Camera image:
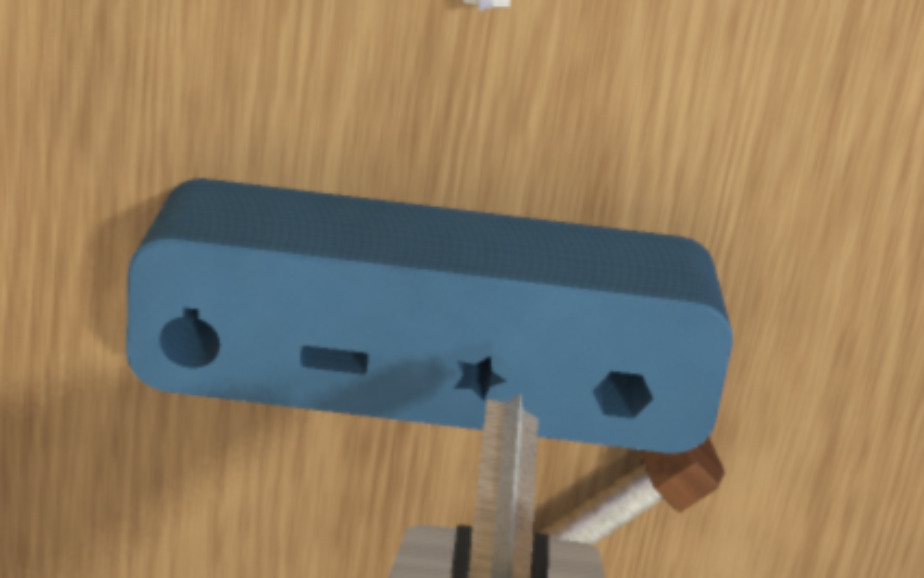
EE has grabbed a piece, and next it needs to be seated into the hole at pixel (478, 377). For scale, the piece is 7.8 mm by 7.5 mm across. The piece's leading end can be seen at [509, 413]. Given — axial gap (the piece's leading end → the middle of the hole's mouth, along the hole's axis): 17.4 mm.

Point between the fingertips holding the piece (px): [500, 559]
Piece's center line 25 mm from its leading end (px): [497, 561]
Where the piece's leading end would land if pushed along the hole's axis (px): [511, 334]
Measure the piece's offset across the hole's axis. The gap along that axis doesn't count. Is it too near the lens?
Yes
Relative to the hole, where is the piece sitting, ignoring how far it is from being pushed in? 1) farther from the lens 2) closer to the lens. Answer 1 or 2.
2
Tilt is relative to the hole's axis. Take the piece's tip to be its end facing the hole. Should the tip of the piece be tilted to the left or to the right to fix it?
The tip should be tilted to the left.
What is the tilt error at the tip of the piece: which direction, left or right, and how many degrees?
Right, 2°
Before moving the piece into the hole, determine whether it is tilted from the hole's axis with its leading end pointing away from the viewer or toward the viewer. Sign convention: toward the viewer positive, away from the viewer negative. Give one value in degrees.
0
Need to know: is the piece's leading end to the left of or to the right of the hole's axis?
Right
